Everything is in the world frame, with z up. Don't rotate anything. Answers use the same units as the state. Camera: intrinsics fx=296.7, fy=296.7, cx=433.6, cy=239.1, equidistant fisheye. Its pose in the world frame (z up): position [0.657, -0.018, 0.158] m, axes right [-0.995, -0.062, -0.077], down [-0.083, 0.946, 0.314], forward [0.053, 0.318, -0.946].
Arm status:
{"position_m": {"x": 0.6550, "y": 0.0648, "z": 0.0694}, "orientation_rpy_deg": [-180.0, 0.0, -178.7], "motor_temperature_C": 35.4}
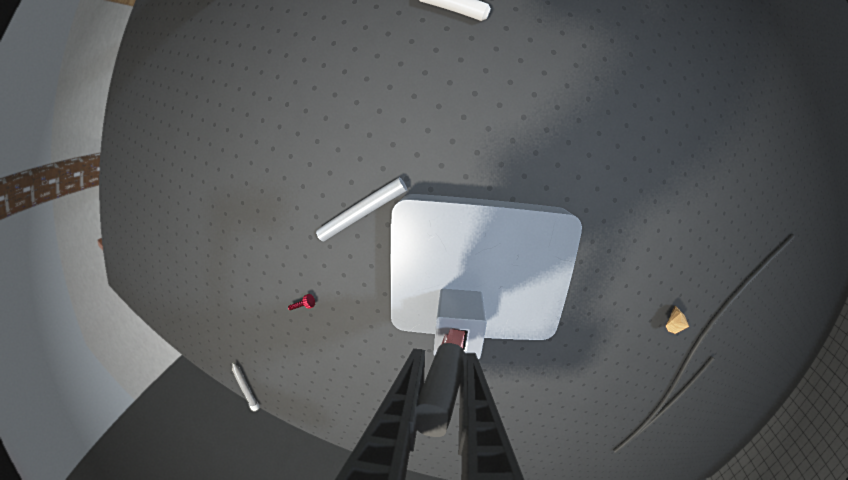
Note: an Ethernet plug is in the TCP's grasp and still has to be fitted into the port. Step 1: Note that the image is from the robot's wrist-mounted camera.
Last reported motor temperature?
35.4 C
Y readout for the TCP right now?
0.0648 m
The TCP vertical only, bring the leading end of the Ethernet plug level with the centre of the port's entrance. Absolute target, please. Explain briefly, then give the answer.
Now at {"x": 0.6550, "y": 0.0648, "z": 0.0694}
Move by {"x": 0.0000, "y": 0.0000, "z": -0.0030}
x: 0.6550 + 0.0000 = 0.6550
y: 0.0648 + 0.0000 = 0.0648
z: 0.0694 - 0.0030 = 0.0664
Answer: {"x": 0.6550, "y": 0.0648, "z": 0.0664}
